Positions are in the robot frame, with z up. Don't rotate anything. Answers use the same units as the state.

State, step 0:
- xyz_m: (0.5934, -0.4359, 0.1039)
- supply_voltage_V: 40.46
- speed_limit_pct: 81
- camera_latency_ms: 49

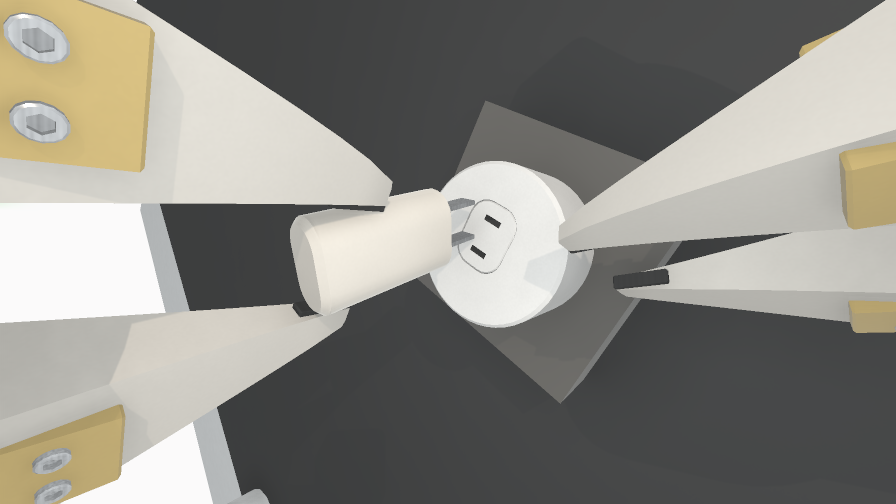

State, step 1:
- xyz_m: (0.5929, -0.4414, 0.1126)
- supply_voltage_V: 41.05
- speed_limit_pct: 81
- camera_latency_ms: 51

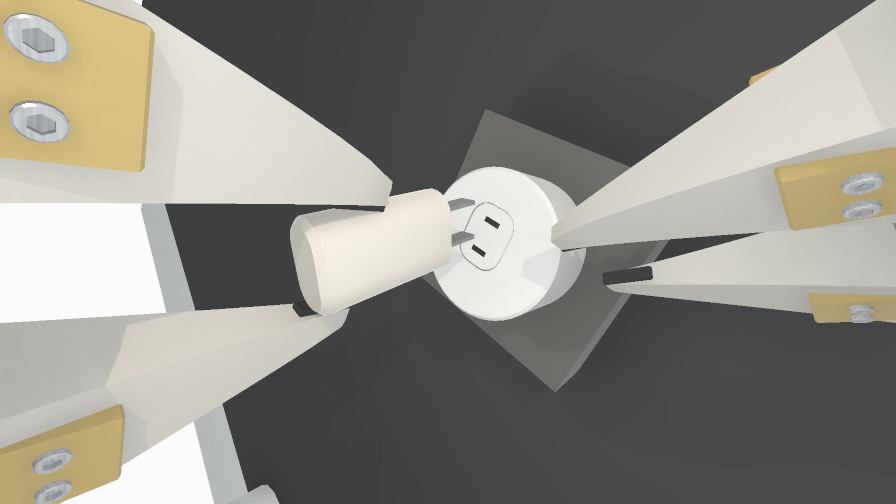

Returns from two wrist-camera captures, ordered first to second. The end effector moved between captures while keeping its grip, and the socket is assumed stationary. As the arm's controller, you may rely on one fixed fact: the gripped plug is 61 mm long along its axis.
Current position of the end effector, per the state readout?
(0.5929, -0.4414, 0.1126)
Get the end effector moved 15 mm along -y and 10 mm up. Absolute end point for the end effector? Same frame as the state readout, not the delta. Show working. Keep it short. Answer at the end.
Now at (0.5929, -0.4414, 0.1126)
Move by (0.0000, -0.0150, 0.0100)
x: 0.5929 + 0.0000 = 0.5929
y: -0.4414 - 0.0150 = -0.4564
z: 0.1126 + 0.0100 = 0.1226
So: (0.5929, -0.4564, 0.1226)
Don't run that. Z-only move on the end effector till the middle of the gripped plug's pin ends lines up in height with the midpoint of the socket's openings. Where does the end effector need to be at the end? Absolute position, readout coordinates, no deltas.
(0.5929, -0.4414, 0.1014)
